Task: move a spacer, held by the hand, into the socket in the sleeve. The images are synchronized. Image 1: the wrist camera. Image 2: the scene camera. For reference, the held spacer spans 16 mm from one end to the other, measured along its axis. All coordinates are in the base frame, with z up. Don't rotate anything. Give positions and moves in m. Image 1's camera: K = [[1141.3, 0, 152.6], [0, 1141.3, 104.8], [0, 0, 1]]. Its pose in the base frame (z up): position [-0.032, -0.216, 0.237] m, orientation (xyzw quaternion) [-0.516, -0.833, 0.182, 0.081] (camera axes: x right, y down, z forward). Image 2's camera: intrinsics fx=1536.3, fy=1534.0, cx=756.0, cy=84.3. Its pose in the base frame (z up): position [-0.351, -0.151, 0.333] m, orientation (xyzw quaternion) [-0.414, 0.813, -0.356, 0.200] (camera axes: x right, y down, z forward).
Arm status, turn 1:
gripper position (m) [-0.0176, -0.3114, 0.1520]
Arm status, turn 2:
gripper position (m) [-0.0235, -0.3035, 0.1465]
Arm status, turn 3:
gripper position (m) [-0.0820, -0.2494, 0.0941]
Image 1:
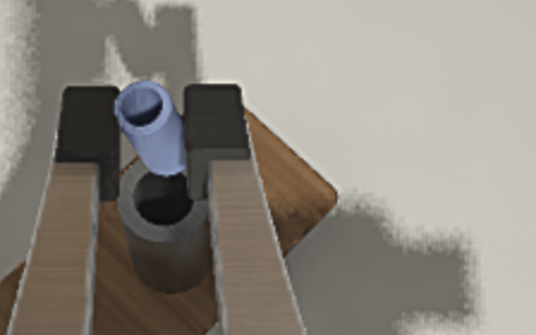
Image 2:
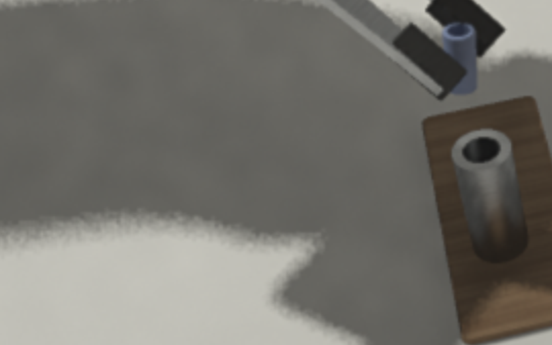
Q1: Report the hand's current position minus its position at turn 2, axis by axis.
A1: [-0.0585, 0.0541, -0.0524]
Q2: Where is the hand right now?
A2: [-0.0820, -0.2494, 0.0941]
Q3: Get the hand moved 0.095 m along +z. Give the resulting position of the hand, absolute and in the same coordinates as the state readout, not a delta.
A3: [-0.0820, -0.2494, 0.1891]
